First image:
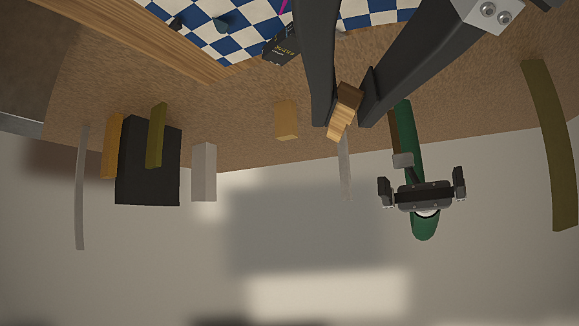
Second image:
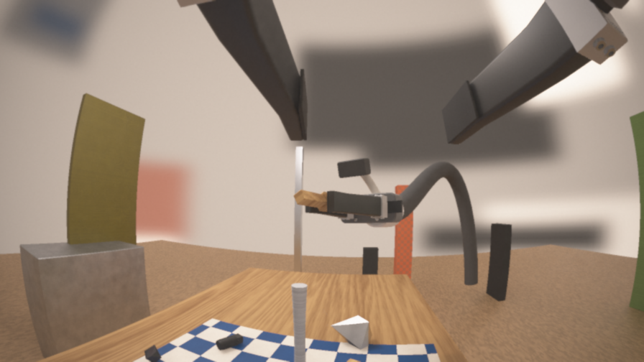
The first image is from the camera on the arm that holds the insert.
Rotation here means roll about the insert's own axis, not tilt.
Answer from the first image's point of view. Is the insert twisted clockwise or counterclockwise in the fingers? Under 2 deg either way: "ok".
clockwise
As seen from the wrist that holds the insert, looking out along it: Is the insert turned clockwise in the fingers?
yes
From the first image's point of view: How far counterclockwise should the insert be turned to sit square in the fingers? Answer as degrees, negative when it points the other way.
30
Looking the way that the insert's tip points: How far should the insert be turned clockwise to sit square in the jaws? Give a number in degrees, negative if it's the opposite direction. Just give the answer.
-30
